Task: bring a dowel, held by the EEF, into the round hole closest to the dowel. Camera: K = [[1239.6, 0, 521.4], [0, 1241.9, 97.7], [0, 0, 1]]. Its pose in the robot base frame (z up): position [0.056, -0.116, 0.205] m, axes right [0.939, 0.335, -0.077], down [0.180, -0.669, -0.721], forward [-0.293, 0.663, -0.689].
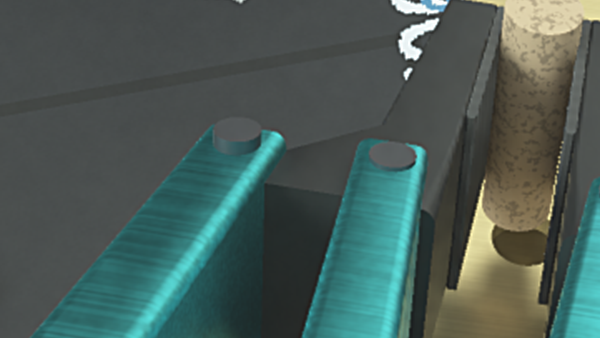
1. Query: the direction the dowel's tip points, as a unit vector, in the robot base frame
[-0.16, -0.08, -0.98]

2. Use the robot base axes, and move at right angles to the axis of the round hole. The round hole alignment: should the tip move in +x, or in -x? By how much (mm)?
+x, 2 mm

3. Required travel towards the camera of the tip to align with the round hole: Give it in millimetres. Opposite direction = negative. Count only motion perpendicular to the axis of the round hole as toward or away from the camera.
-1

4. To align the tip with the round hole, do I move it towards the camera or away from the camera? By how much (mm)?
away, 1 mm

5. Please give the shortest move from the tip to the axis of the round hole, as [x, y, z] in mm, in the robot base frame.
[1.7, 1.5, -0.3]

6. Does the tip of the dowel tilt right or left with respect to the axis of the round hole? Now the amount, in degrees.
left, 1°

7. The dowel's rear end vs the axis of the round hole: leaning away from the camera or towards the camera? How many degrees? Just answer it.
away, 2°

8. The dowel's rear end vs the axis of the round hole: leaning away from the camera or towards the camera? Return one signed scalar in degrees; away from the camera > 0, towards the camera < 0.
2
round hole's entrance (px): (526, 238)
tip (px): (516, 205)
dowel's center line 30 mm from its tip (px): (540, 37)
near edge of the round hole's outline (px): (522, 265)
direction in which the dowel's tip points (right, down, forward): [-0.10, 0.73, 0.67]
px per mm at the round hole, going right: 7.0
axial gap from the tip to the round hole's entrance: 8 mm
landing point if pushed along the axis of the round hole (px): (511, 242)
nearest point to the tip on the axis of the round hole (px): (531, 201)
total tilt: 2°
